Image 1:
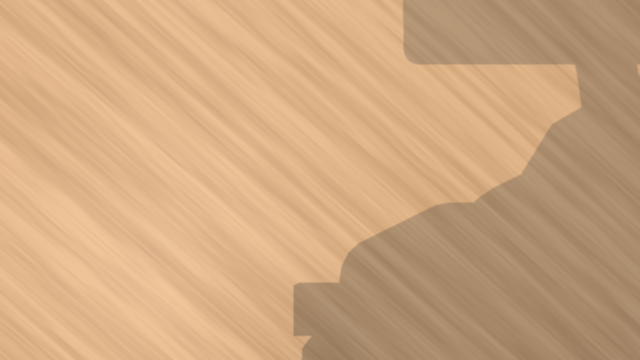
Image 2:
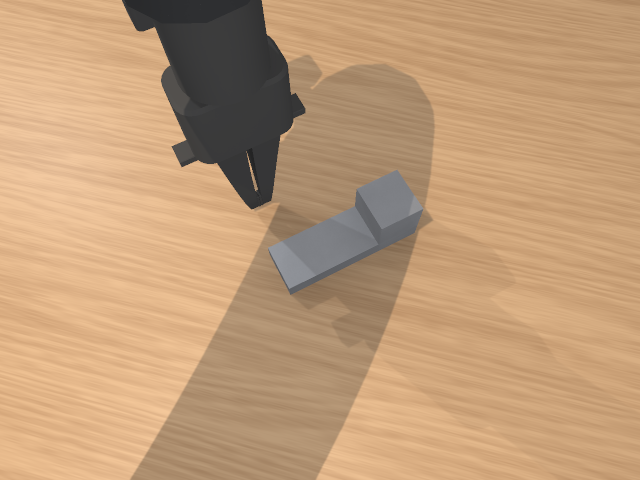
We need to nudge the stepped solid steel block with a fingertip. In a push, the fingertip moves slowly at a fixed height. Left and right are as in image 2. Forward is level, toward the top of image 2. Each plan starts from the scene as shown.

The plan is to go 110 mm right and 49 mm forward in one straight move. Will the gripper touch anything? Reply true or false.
false

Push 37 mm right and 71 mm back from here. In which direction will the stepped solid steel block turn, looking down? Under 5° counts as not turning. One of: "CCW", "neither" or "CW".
CCW

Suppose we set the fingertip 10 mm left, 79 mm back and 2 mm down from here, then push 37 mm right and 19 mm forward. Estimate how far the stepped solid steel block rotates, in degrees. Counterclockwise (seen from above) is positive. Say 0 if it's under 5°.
0

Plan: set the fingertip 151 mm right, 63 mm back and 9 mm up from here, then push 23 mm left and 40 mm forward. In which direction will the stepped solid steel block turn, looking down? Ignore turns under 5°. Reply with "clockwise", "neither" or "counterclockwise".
counterclockwise

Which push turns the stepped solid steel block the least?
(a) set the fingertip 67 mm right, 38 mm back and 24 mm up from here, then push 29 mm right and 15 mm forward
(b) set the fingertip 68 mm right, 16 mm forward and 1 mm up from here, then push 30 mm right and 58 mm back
(a)

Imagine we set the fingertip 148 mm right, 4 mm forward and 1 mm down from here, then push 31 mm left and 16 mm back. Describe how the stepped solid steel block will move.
It slides along with almost no turn.

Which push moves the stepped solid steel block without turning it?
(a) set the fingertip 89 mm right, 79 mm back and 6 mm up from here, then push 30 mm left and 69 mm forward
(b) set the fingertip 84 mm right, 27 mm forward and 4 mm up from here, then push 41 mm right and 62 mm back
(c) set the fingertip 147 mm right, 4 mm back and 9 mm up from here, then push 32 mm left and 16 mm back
(c)

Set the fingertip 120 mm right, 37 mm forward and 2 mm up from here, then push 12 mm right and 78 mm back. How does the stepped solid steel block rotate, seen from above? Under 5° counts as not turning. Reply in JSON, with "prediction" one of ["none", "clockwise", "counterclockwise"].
{"prediction": "clockwise"}

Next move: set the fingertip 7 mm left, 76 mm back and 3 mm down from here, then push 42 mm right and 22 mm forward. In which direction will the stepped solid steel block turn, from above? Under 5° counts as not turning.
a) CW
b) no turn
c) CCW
b

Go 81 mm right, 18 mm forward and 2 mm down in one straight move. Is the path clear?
Yes

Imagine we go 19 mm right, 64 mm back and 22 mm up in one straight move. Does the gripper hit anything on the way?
No.
